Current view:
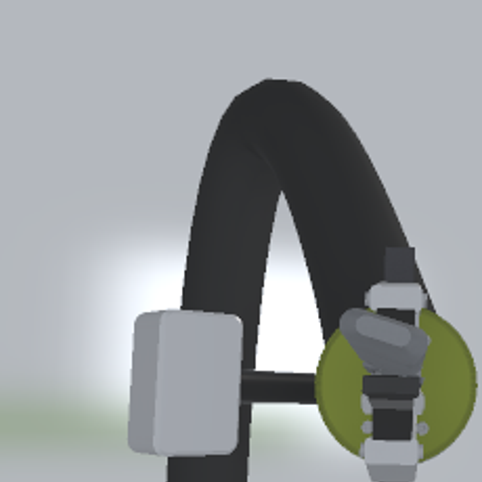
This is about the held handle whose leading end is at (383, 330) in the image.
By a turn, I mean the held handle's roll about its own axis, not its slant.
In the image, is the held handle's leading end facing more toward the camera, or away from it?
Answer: toward

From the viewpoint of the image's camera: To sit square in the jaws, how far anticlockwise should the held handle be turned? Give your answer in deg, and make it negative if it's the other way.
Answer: 16
